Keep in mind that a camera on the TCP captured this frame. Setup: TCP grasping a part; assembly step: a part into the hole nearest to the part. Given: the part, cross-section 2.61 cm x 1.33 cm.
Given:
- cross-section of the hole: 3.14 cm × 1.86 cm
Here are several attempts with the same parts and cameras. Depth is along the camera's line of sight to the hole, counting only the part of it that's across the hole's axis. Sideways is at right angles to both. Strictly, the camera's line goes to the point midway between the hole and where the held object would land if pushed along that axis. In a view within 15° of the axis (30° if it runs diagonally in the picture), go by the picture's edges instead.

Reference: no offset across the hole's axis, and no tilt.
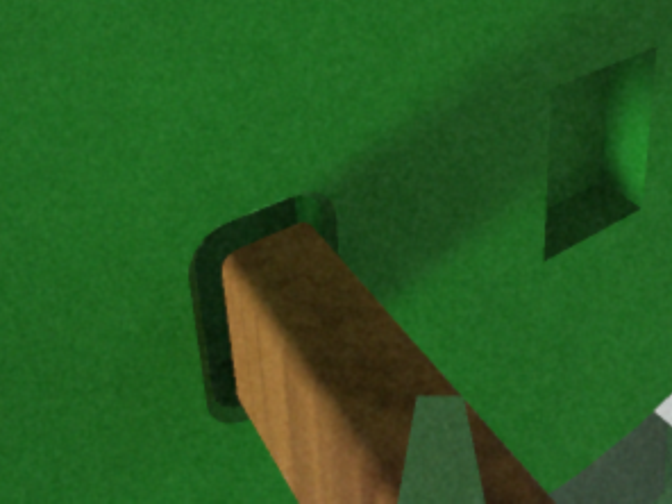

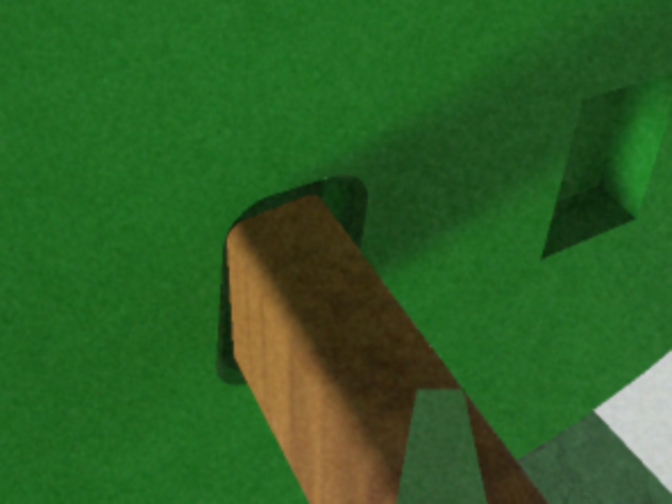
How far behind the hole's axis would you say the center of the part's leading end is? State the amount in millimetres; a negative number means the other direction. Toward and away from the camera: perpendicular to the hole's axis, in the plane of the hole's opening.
-3.8

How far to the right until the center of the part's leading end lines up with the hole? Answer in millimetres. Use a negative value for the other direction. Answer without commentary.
1.5

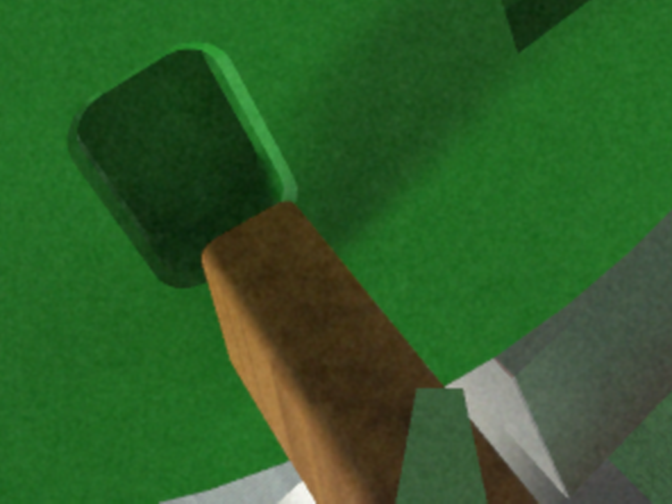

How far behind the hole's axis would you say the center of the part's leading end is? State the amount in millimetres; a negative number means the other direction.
17.8

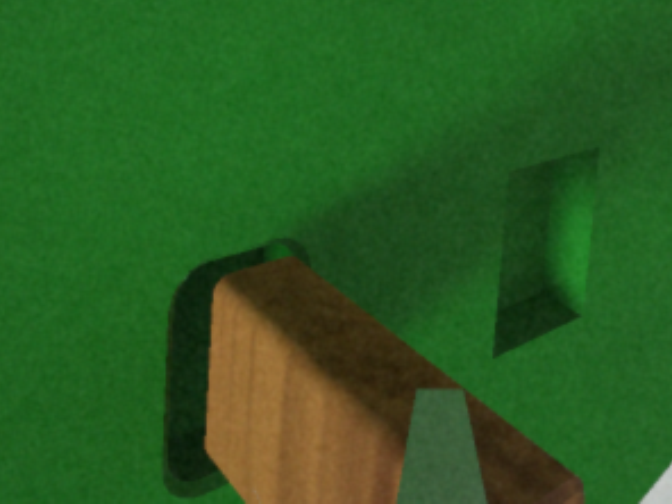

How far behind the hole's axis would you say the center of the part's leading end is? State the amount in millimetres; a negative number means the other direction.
-0.5

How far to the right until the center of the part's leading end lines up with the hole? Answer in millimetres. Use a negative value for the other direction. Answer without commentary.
-2.2

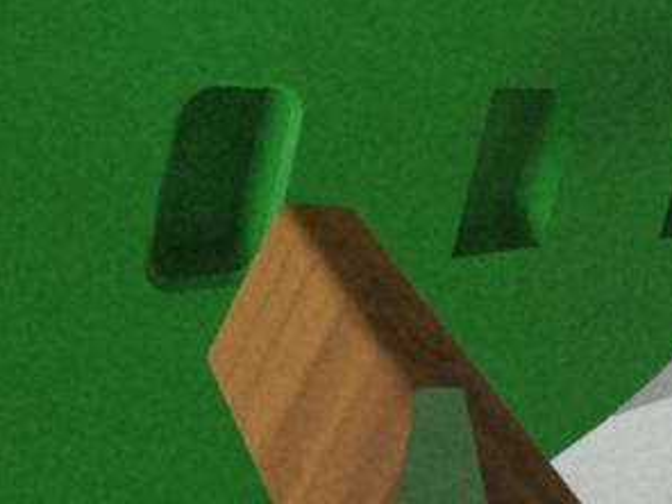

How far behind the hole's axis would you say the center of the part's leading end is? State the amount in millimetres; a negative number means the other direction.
3.8

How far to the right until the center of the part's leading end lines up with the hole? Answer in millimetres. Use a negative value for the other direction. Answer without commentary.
3.0

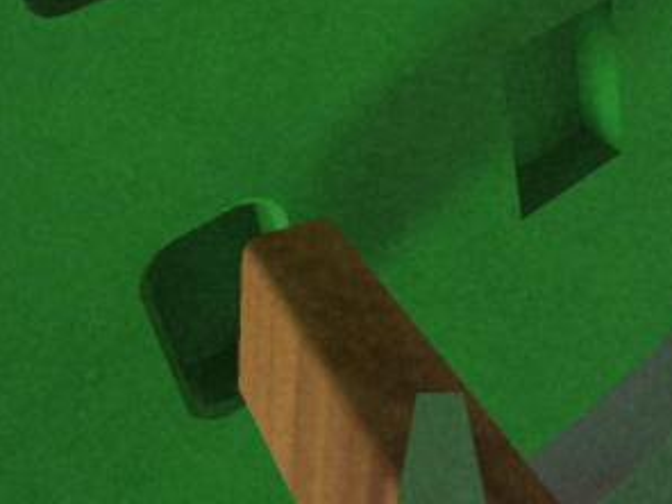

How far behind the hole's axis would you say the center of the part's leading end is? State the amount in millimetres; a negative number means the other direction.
-0.4

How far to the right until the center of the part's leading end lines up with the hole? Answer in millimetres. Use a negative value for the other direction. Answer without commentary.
-5.8

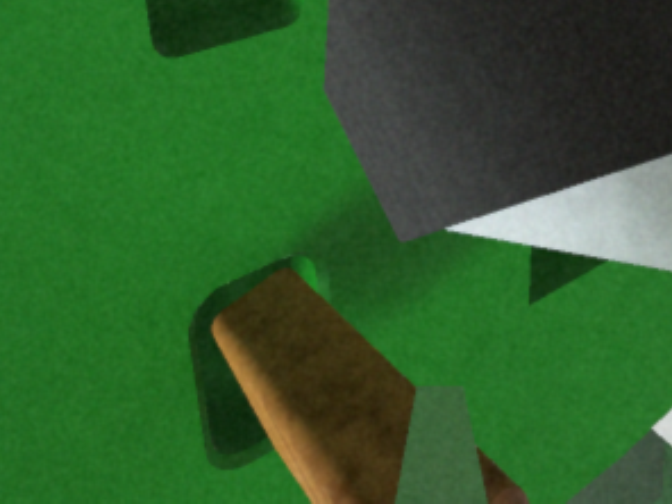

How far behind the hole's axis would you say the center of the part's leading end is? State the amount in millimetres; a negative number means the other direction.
-3.0

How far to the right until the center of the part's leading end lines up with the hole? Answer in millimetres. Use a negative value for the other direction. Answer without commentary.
-2.1

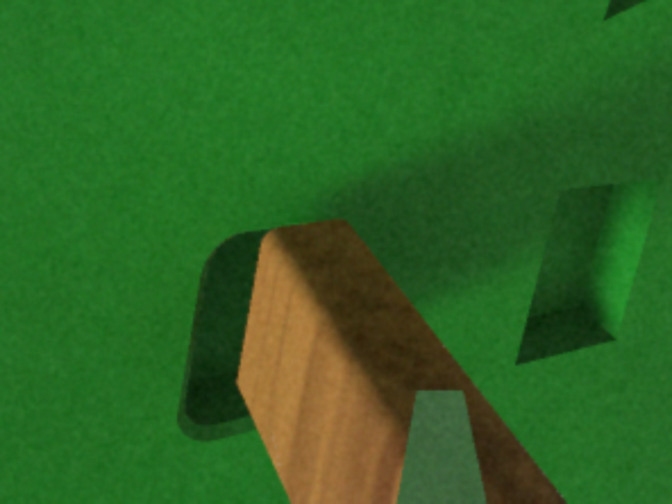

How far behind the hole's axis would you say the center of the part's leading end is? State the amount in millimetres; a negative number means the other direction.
-4.0

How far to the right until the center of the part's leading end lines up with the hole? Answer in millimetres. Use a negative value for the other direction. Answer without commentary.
-5.4
